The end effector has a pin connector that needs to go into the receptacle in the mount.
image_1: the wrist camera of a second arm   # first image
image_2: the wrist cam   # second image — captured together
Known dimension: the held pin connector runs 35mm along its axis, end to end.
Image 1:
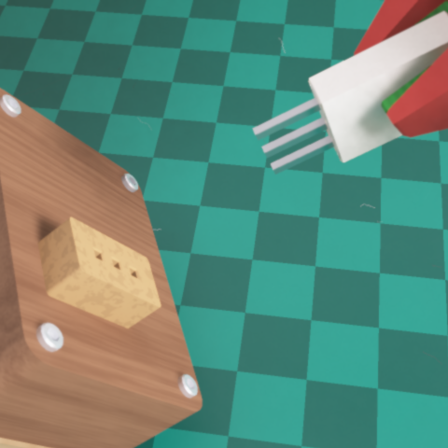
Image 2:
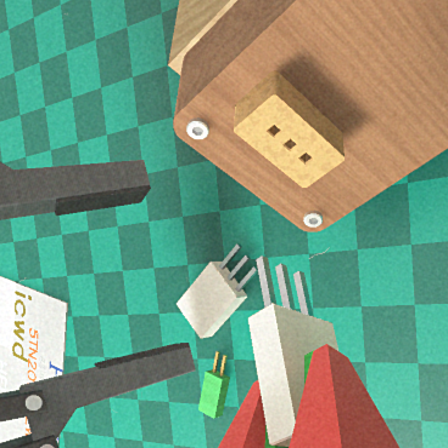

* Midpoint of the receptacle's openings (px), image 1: (117,263)
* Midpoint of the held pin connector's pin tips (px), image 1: (264,152)
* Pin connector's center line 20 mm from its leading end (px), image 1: (374,99)
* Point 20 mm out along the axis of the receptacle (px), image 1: (196,207)
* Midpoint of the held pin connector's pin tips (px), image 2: (281,266)
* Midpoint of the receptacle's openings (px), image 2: (290,144)
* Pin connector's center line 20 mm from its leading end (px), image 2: (300,363)
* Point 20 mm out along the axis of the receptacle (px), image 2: (291,208)
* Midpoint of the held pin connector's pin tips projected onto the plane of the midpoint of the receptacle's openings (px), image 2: (280,141)
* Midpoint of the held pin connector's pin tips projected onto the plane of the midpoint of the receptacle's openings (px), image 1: (110,263)
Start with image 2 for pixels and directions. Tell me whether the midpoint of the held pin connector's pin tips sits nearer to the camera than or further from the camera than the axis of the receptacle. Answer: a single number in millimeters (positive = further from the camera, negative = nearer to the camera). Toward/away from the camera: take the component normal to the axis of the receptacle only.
-1
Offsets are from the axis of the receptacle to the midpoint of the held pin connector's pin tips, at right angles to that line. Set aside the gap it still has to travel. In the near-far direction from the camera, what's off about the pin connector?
It's too near the camera.
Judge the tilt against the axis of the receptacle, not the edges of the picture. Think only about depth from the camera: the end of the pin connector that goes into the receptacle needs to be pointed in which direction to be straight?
Away from the camera
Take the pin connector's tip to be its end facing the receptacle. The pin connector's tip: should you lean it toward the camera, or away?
away
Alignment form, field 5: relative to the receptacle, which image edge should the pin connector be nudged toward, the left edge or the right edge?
Right edge
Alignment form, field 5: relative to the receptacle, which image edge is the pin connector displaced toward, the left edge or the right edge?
Left edge
